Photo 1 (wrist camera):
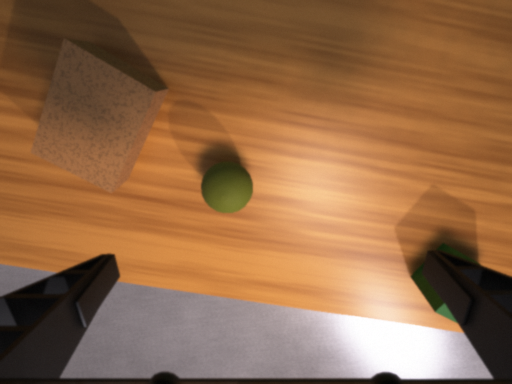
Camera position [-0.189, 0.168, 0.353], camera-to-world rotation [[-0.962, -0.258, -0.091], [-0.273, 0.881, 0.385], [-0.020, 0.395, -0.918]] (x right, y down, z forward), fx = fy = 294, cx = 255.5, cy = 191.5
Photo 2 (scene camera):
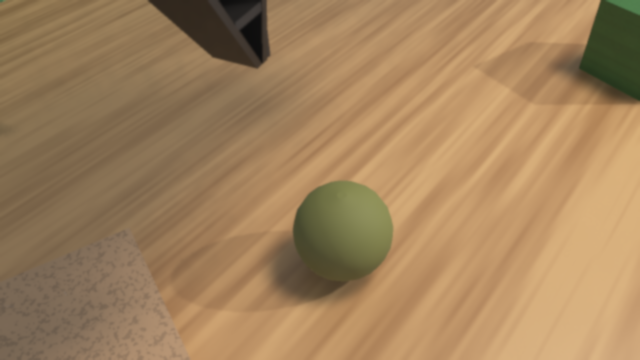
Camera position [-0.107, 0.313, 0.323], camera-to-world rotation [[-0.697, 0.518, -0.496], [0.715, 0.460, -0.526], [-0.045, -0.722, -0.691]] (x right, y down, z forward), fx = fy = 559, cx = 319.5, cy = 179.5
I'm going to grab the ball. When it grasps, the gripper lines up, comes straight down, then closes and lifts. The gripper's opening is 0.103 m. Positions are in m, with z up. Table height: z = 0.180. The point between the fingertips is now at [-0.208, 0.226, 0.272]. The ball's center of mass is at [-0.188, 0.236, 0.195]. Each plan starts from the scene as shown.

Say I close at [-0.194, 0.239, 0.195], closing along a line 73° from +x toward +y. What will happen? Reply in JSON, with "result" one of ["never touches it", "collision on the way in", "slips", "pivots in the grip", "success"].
{"result": "success"}

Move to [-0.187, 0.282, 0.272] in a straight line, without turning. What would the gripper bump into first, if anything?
Nothing
